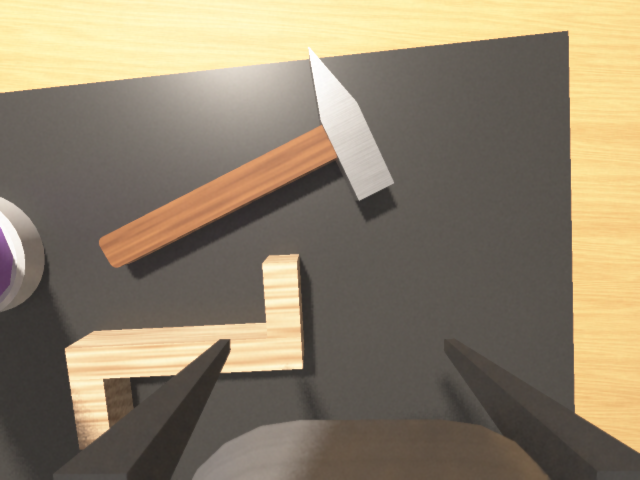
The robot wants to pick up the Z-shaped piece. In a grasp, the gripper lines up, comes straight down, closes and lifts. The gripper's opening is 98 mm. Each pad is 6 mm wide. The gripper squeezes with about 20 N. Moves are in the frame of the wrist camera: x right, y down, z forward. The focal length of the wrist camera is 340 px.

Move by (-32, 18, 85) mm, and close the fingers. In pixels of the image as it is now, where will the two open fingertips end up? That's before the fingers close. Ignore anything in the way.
(216, 333) and (355, 333)

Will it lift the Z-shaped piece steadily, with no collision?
No
